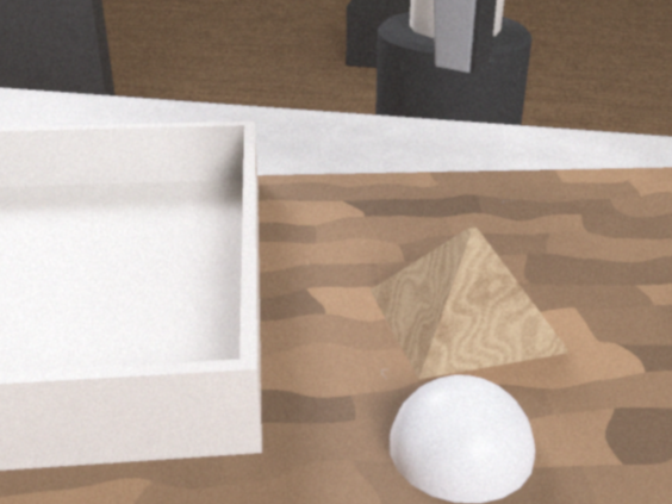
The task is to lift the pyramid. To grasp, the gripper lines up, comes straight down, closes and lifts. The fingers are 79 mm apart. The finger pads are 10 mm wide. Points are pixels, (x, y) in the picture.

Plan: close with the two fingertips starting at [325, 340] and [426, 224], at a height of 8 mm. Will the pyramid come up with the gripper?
No.
